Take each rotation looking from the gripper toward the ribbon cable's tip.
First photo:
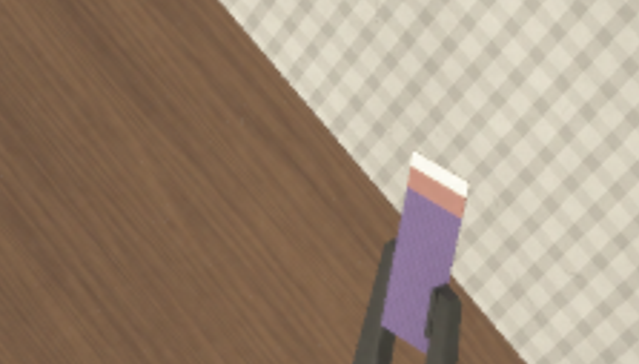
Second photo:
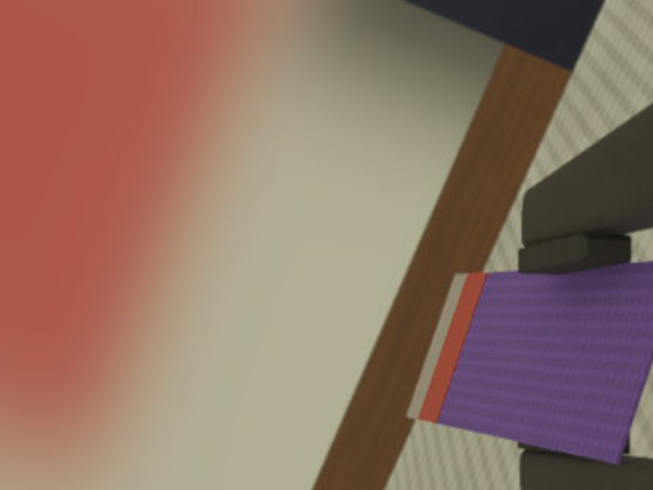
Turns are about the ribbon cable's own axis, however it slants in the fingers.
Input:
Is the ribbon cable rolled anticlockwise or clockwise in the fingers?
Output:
Clockwise

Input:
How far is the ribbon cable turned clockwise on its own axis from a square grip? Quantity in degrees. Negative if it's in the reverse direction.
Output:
18.6
